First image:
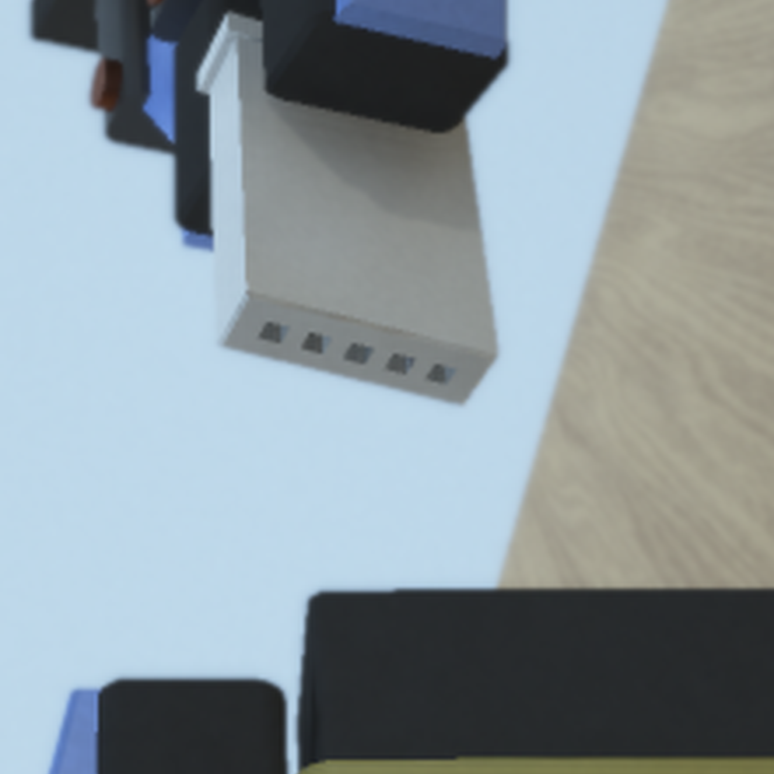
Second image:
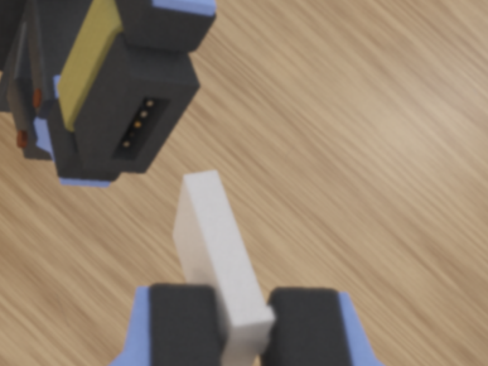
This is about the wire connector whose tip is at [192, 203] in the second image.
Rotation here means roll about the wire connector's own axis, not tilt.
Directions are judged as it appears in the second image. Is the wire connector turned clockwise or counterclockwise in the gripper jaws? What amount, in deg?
clockwise, 1 degree
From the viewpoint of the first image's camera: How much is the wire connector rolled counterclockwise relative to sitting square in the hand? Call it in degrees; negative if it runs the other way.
+1
